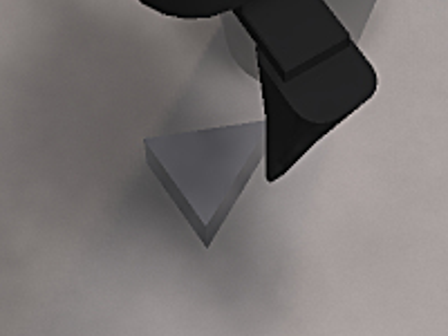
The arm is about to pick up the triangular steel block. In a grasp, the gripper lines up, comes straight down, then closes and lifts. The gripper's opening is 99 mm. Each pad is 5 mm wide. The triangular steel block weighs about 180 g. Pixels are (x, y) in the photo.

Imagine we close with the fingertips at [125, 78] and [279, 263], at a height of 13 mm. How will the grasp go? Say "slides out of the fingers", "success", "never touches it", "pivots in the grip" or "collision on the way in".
success
